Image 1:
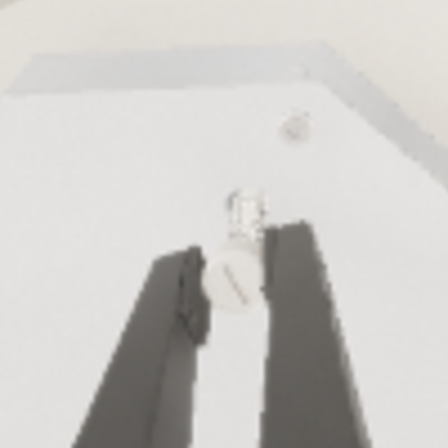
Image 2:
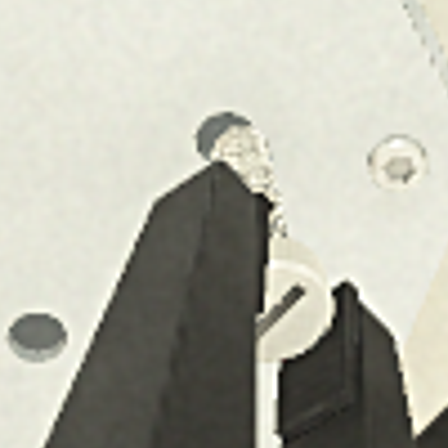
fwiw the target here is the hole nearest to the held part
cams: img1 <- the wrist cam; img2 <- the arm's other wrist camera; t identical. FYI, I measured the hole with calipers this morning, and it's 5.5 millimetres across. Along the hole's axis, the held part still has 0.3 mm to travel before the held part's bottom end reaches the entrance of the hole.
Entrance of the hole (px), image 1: (242, 205)
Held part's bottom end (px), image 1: (251, 201)
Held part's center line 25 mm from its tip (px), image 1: (238, 276)
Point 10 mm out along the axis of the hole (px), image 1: (236, 235)
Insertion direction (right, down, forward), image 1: [0.05, -0.46, 0.89]
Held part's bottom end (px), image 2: (240, 149)
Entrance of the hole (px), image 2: (226, 140)
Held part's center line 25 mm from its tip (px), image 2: (271, 298)
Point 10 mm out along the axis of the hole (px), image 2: (231, 195)
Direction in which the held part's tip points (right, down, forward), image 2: [-0.16, -0.50, 0.85]
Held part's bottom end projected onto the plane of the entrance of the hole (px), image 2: (240, 148)
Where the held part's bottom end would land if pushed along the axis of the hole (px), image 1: (251, 200)

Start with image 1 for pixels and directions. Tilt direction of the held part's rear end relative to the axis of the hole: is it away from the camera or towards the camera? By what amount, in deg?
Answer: Towards, 2 degrees

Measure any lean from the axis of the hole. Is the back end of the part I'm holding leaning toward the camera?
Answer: Yes.

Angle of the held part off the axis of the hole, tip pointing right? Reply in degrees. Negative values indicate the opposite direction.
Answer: -1

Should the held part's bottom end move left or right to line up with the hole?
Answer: Left

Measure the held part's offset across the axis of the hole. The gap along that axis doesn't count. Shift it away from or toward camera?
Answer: Away

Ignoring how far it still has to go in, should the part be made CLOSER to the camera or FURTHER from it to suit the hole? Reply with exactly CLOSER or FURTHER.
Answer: FURTHER

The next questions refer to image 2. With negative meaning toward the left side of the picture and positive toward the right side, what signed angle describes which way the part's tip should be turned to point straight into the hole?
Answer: +3°

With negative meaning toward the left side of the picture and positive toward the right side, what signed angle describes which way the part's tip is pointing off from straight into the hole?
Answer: -3°
